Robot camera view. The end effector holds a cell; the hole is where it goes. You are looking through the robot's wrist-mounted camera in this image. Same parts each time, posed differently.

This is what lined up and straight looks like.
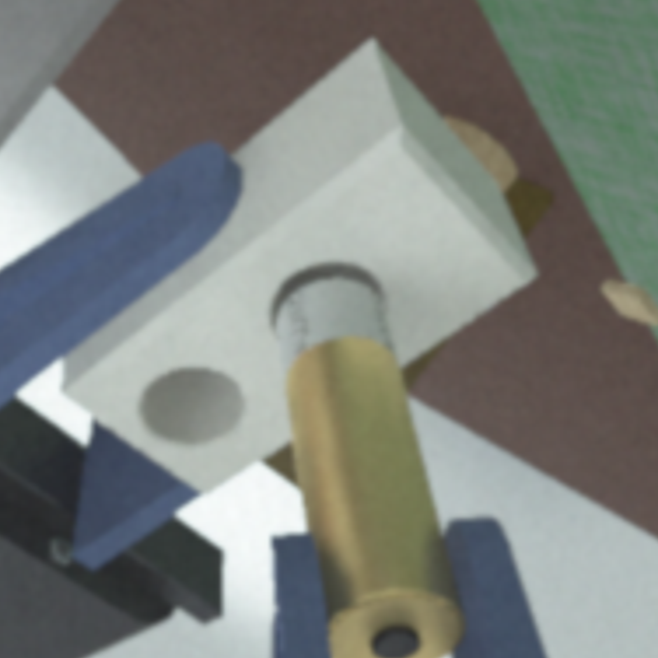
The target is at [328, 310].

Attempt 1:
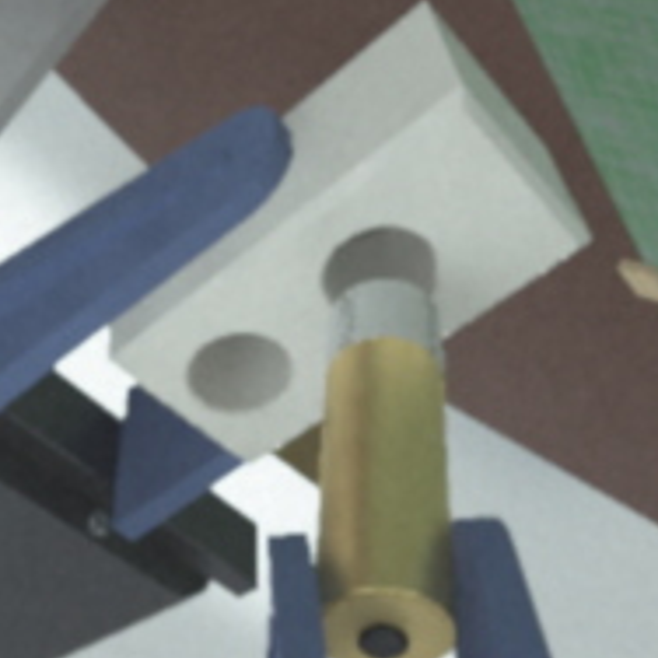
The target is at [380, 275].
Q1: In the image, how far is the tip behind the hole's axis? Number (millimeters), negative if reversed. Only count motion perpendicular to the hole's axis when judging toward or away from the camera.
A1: 3.8
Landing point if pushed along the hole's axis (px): [378, 299]
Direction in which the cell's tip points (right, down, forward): [0.11, -0.68, 0.73]

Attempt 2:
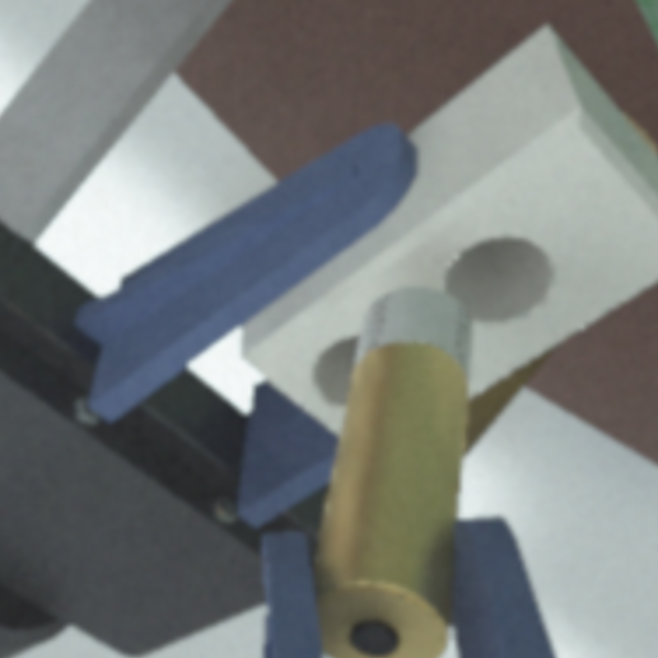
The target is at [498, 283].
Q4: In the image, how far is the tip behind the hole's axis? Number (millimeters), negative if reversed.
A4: -5.5
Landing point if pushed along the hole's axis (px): [408, 270]
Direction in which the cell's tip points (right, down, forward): [0.21, -0.65, 0.73]

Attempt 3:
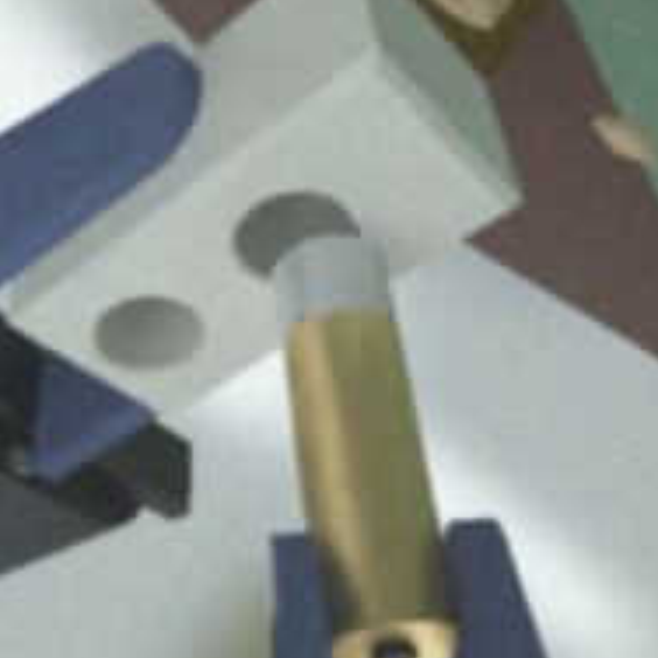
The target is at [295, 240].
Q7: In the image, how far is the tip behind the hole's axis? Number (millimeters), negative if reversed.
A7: 5.8
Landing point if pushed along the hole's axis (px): [327, 268]
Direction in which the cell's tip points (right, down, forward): [-0.08, -0.83, 0.56]

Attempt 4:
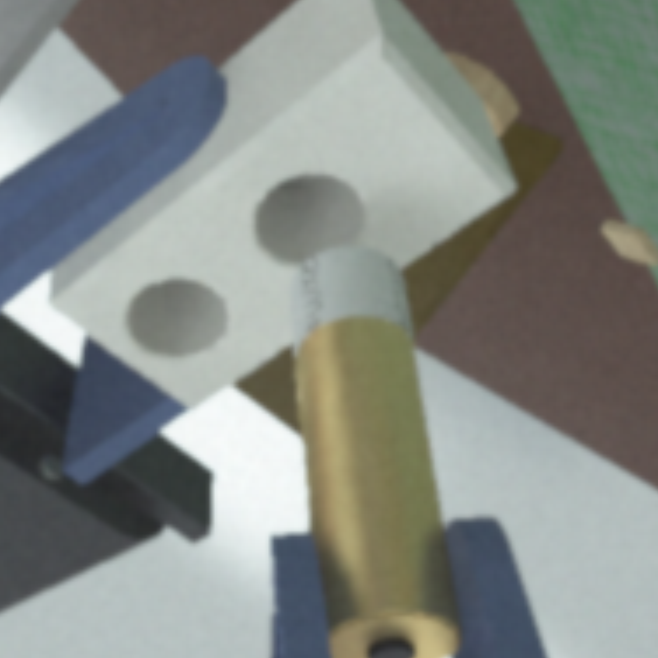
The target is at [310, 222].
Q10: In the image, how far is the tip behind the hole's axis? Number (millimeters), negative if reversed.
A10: 1.3
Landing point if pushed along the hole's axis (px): [334, 225]
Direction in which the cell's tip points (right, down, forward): [-0.02, -0.79, 0.61]

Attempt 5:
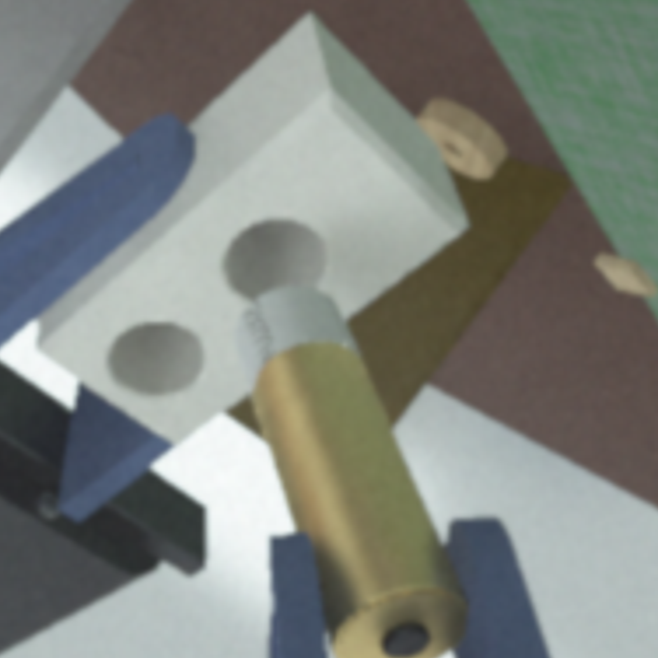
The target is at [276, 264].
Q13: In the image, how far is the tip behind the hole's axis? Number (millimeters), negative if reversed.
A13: -2.2
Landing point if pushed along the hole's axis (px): [275, 252]
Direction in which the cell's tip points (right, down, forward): [-0.18, -0.66, 0.73]

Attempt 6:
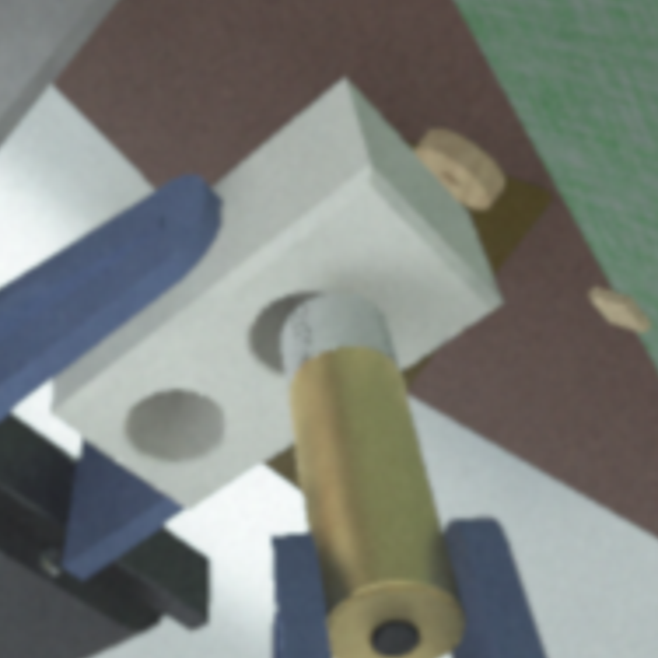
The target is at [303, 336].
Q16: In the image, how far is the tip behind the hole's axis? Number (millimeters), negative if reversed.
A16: -4.1
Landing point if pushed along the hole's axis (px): [329, 308]
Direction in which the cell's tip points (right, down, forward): [-0.04, -0.64, 0.77]

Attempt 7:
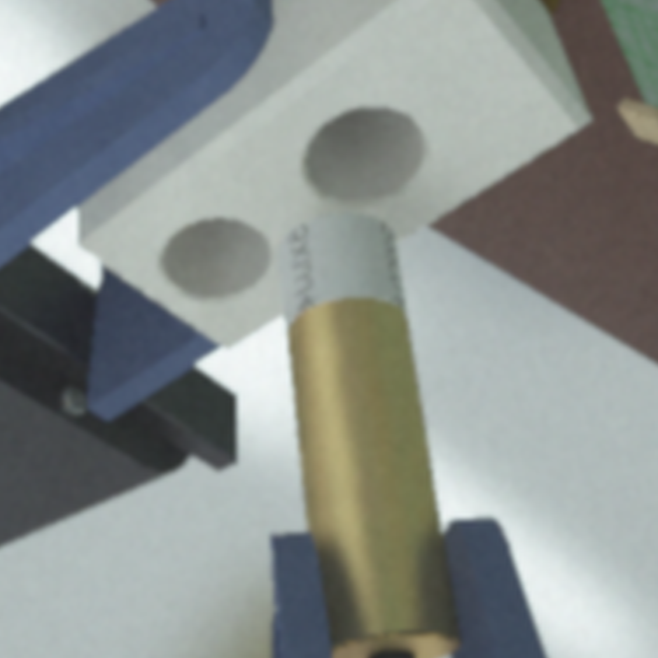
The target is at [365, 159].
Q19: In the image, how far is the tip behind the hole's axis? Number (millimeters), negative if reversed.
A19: 3.7
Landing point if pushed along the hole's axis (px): [326, 191]
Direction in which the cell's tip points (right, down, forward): [-0.07, -0.89, 0.45]
